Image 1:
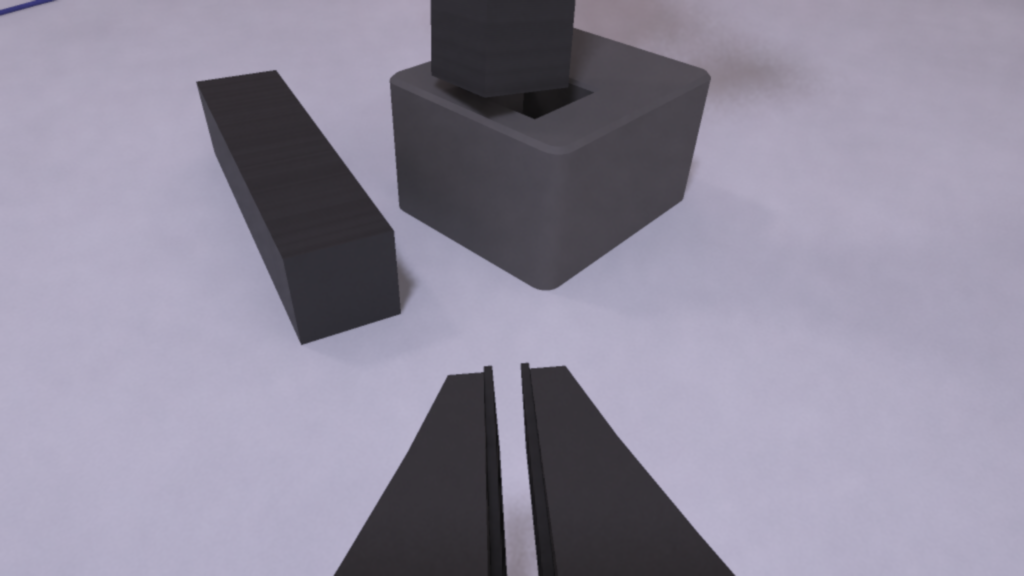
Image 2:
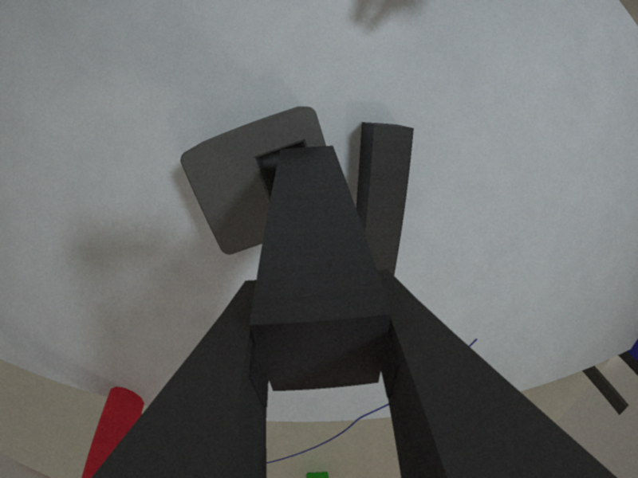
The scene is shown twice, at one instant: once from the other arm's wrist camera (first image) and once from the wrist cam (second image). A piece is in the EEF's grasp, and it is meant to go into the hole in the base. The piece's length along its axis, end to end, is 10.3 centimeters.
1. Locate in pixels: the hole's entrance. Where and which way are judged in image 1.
(529, 87)
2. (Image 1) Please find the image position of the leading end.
(498, 81)
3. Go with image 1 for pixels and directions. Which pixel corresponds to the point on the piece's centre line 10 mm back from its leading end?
(500, 39)
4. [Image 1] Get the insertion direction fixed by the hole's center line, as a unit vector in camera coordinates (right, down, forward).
[-0.04, 0.78, 0.63]
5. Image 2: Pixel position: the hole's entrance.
(287, 172)
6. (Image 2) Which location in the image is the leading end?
(308, 171)
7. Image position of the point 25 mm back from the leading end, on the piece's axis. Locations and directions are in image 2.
(310, 192)
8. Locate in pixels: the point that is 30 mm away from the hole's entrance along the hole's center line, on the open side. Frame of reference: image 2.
(291, 189)
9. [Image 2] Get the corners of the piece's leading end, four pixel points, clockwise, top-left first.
(280, 149), (333, 145), (334, 192), (285, 196)
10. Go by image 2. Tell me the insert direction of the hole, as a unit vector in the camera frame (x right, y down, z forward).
[-0.15, -0.43, 0.89]
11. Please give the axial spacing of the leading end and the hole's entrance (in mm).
4
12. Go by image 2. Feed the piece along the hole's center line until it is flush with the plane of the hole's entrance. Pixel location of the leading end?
(307, 169)
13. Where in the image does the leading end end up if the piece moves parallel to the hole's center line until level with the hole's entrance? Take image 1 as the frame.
(498, 96)
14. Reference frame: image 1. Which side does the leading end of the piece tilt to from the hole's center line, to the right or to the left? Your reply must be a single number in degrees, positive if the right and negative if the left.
0
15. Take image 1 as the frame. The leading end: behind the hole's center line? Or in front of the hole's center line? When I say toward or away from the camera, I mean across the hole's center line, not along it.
In front
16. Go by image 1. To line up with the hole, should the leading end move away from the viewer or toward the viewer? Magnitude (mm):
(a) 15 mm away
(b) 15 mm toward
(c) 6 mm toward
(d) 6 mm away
d
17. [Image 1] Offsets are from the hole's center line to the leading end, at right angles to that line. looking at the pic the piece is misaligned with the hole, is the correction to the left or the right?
to the right
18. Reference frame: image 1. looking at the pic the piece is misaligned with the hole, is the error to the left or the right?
to the left
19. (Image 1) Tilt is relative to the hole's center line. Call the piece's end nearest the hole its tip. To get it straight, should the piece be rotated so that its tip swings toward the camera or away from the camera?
Away from the camera
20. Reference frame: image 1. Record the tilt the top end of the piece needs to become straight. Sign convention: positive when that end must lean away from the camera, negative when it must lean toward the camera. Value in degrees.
-9°
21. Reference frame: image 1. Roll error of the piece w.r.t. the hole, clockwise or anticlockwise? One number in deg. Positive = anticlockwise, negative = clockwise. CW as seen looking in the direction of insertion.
-13
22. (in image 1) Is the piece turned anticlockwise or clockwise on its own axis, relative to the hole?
Clockwise
